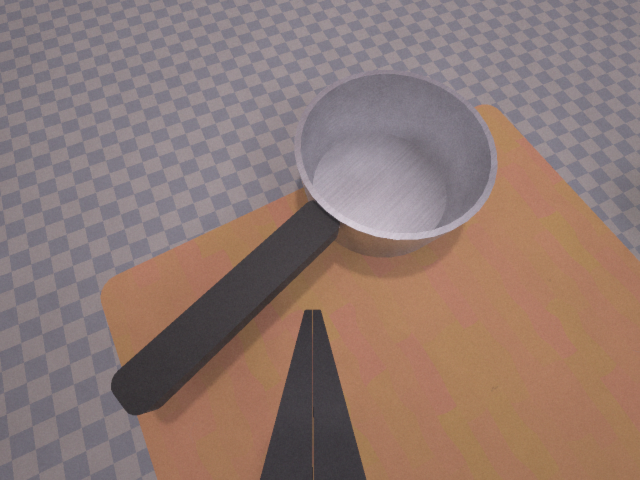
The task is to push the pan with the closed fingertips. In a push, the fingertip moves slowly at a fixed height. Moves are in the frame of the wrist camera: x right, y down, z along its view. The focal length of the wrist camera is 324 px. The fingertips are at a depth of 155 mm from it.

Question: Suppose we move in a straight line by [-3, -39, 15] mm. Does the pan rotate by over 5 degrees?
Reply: Yes.

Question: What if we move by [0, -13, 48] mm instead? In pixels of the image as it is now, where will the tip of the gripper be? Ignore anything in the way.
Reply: [314, 276]

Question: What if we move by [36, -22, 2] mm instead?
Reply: [386, 268]

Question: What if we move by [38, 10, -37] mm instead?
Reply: [413, 364]
